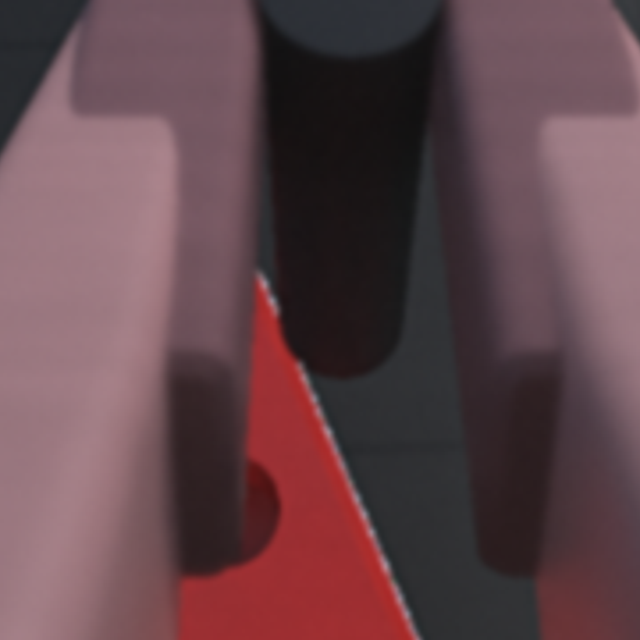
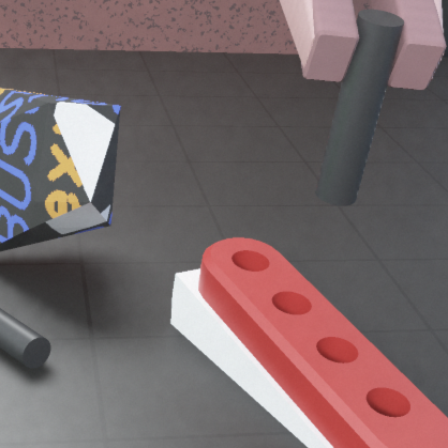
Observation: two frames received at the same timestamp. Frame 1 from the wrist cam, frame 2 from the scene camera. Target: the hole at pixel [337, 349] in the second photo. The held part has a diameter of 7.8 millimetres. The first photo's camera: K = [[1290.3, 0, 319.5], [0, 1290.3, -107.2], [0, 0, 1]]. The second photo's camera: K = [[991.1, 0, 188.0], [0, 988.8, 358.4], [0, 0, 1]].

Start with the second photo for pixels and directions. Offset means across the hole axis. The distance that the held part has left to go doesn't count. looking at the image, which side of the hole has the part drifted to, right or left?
left
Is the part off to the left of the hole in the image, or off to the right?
It's off to the left.
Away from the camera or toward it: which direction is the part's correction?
Away from the camera.
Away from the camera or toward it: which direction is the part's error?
Toward the camera.
